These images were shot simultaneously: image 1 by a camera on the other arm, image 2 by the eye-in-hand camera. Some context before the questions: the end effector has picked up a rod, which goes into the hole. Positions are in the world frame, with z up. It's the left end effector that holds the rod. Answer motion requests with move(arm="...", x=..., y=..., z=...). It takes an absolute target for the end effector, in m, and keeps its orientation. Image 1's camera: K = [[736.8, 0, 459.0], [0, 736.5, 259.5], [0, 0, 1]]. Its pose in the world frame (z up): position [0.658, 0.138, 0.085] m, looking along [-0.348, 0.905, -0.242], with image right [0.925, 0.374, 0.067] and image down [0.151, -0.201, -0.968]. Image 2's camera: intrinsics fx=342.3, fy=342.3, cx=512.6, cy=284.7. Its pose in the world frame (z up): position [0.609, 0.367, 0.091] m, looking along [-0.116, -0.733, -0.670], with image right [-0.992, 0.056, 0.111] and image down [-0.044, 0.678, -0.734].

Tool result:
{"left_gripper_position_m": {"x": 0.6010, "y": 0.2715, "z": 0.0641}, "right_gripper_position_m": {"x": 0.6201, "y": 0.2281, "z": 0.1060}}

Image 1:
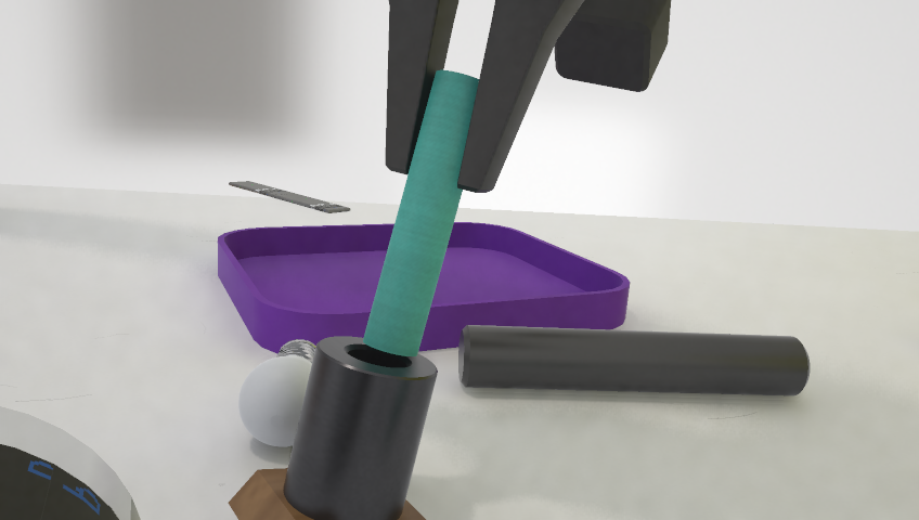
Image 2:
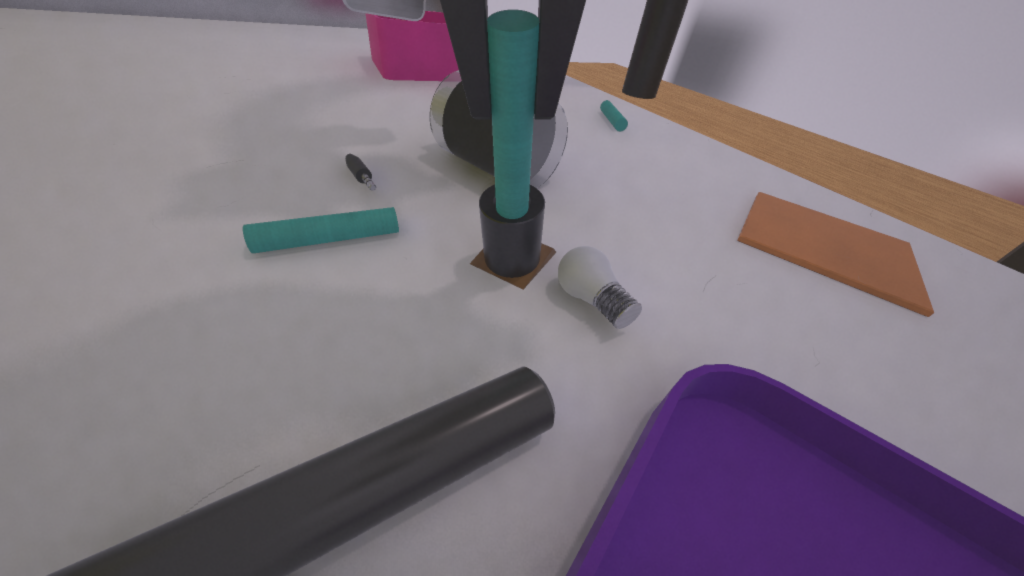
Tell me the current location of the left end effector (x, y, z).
{"x": 0.6010, "y": 0.2715, "z": 0.0641}
